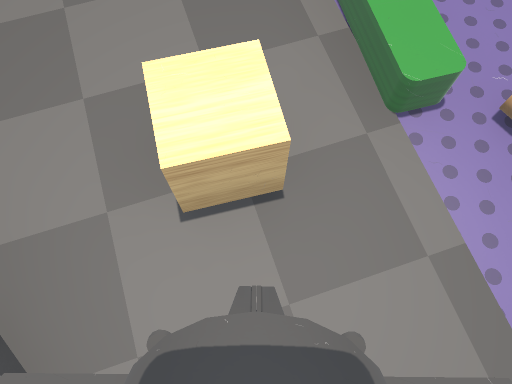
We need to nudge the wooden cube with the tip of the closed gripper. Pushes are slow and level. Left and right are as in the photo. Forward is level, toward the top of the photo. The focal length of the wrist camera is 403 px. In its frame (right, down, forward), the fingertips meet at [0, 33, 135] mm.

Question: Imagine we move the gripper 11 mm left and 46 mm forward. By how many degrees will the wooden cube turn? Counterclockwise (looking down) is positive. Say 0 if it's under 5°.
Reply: 0

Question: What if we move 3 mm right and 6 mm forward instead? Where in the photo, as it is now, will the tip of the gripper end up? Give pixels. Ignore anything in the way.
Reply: [263, 272]
